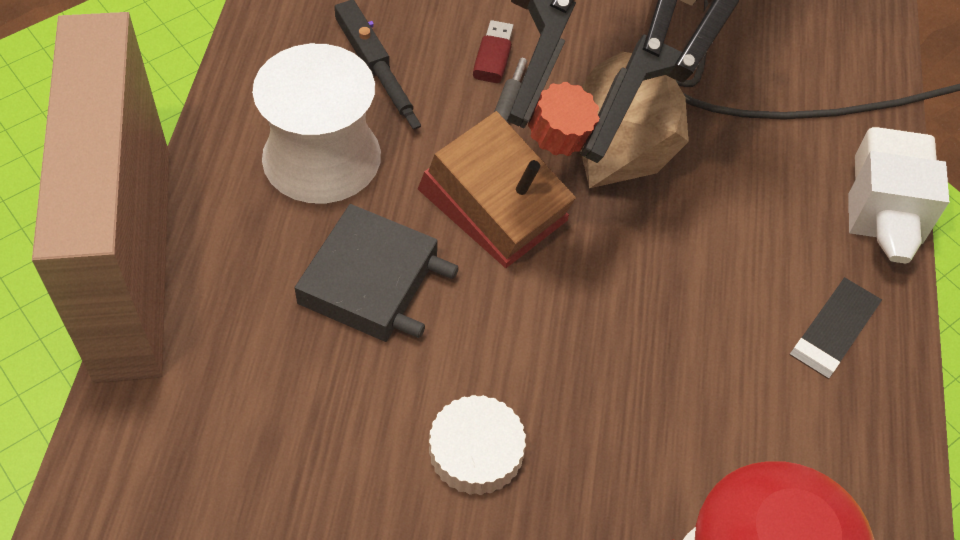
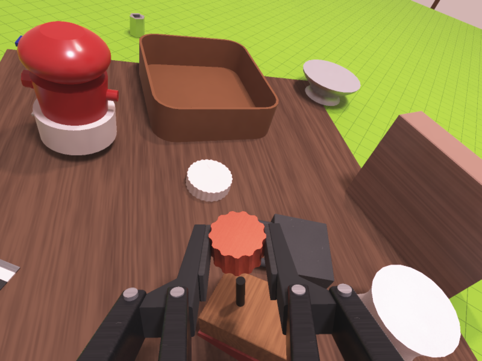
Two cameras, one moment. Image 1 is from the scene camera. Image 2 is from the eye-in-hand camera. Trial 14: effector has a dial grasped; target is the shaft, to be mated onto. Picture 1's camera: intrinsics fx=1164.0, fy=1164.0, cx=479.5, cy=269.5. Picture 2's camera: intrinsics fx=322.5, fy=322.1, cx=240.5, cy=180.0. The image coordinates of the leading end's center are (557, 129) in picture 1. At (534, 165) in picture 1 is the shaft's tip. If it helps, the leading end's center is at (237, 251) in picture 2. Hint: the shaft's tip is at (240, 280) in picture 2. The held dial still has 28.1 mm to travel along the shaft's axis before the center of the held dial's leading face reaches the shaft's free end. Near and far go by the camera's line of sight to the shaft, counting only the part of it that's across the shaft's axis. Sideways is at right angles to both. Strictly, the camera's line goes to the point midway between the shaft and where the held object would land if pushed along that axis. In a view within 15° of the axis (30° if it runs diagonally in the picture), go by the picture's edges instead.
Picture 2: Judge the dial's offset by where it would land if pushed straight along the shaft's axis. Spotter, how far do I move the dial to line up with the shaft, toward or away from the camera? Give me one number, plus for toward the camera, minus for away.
-3 mm

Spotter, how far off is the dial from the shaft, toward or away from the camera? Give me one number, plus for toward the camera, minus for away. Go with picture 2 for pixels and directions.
+3 mm

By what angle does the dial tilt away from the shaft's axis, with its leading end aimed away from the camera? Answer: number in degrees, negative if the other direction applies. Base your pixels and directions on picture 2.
4.5
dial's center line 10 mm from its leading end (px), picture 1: (565, 115)
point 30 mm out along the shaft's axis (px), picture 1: (553, 130)
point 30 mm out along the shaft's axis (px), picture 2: (240, 244)
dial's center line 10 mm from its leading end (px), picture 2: (237, 239)
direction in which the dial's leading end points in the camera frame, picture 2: [0.00, 0.70, 0.71]
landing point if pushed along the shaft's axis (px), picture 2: (237, 284)
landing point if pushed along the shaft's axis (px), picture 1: (539, 162)

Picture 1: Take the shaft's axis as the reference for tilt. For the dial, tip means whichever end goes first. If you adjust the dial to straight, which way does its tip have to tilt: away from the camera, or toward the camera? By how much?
Away from the camera, 4.5 degrees
